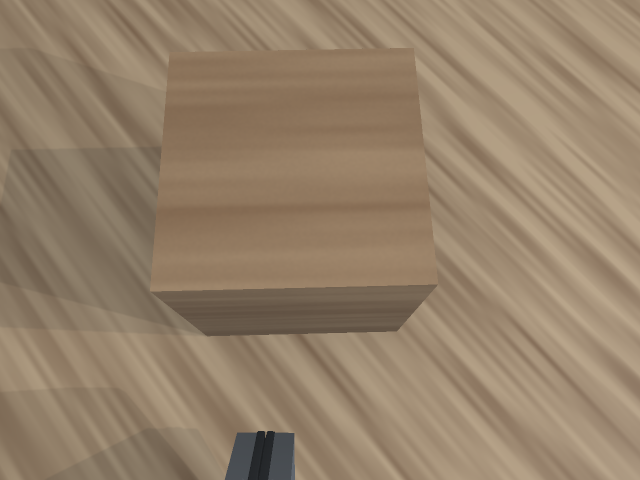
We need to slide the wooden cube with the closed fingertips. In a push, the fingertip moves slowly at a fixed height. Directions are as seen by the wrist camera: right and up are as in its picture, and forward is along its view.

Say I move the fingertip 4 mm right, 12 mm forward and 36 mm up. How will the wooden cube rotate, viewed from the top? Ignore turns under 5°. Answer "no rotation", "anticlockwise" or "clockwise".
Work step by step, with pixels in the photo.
The push goes from (267, 479) to (291, 295).
In the photo, it goes mostly up.
The center of mass is at (297, 209). Projected to the push's height, it's at (299, 224).
The push's line passes through the center of mass.
Pushing up, through the center of mass, slides it with almost no turn.
Answer: no rotation

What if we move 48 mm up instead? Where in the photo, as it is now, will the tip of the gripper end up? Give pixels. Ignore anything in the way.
(267, 242)
